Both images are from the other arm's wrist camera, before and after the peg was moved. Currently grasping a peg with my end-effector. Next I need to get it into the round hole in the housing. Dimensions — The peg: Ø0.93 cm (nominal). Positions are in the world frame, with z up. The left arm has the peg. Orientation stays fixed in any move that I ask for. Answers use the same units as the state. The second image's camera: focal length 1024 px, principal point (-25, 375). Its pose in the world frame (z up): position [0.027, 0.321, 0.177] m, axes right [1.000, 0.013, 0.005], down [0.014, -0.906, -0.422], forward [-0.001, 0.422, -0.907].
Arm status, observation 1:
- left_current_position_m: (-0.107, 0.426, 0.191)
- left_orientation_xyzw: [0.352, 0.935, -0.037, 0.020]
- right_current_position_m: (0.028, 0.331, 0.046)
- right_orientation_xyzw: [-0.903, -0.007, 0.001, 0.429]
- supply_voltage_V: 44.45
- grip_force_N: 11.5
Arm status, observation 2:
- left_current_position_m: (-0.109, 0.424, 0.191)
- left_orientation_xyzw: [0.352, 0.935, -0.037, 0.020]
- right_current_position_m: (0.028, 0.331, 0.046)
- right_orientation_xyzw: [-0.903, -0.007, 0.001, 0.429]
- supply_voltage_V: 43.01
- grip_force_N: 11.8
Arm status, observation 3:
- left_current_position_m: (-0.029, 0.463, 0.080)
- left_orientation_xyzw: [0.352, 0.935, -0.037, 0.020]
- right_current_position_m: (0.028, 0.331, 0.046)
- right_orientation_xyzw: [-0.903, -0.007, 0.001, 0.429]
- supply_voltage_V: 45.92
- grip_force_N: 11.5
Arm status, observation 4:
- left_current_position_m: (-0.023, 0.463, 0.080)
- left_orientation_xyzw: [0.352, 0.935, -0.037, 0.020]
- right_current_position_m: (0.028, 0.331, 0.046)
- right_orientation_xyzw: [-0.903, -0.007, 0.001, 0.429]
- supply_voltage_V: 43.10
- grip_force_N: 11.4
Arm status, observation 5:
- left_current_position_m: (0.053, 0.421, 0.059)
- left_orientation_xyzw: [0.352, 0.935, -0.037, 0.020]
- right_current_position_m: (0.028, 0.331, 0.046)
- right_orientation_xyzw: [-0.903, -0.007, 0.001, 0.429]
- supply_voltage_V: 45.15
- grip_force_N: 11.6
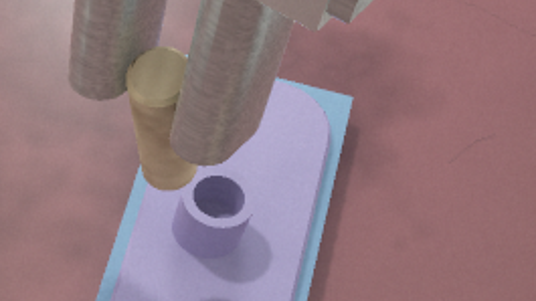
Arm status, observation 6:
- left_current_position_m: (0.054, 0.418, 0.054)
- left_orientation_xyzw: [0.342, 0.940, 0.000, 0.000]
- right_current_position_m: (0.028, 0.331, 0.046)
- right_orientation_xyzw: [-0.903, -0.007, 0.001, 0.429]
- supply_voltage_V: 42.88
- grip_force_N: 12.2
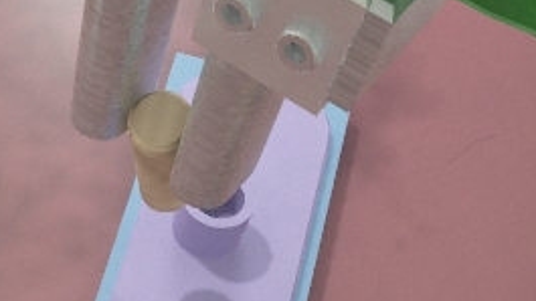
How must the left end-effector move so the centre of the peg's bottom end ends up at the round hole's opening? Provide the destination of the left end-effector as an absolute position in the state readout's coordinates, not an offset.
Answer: (0.066, 0.424, 0.043)
